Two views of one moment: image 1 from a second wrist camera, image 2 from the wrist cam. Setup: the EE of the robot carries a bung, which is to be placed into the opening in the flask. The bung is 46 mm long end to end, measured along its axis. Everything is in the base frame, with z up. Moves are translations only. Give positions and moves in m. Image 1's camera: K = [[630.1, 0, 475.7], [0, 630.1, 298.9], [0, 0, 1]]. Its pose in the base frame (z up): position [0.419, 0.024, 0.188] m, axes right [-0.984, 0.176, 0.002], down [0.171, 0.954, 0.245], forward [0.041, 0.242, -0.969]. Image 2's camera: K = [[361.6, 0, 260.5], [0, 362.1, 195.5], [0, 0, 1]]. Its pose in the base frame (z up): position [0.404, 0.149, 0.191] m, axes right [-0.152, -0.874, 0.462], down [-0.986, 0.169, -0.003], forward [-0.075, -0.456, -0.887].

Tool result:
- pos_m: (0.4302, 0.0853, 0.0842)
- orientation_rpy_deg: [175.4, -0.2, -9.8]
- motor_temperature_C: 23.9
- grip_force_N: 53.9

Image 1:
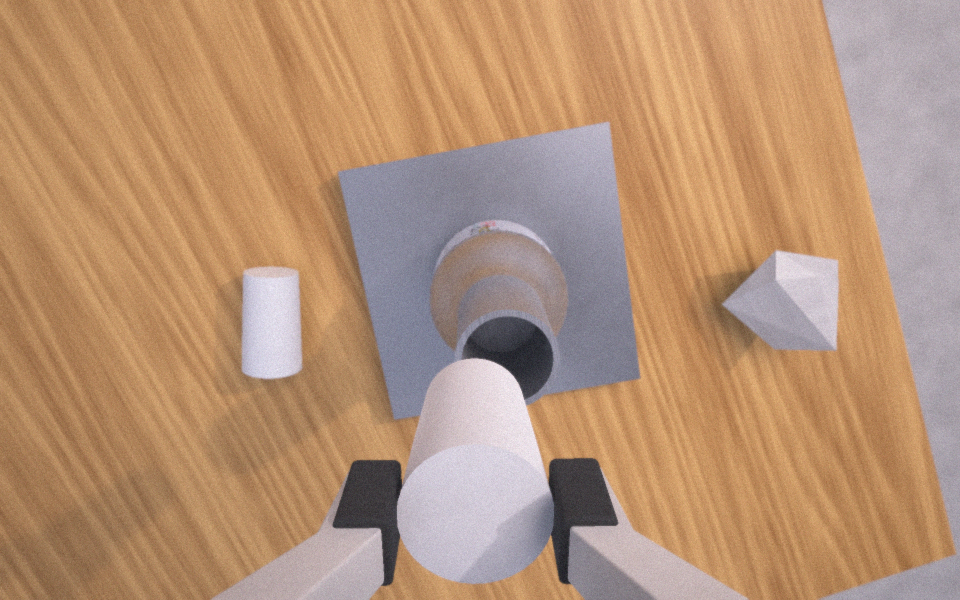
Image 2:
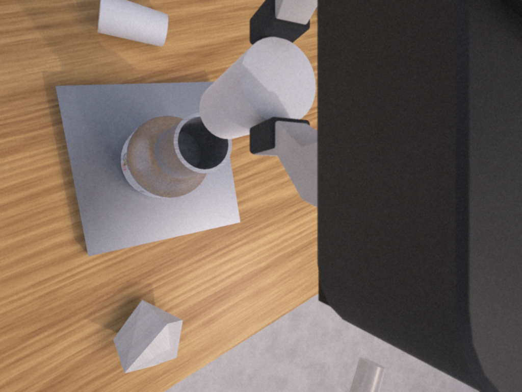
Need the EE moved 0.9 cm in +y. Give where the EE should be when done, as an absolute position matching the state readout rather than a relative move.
(0.4302, 0.0943, 0.0842)
